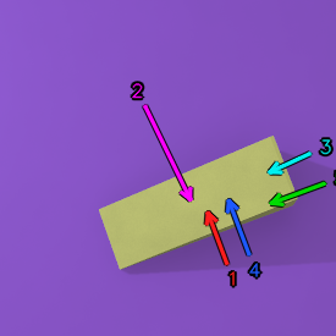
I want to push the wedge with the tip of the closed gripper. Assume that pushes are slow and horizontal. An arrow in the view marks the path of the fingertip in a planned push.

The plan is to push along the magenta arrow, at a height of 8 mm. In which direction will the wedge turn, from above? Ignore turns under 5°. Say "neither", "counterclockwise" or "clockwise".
counterclockwise
